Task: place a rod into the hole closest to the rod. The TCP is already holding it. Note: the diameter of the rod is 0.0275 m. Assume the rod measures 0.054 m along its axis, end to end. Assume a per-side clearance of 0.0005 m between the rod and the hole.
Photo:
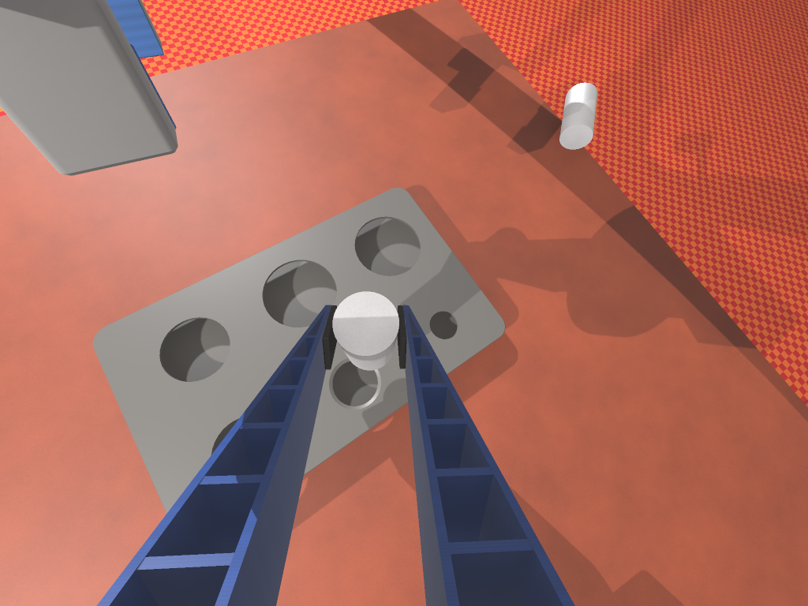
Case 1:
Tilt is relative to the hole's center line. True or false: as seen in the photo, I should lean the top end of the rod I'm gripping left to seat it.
False

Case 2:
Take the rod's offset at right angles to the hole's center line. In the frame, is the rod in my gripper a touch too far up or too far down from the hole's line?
up

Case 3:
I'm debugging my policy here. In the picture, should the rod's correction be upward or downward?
Downward

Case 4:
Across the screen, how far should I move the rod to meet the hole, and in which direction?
8 mm to the left
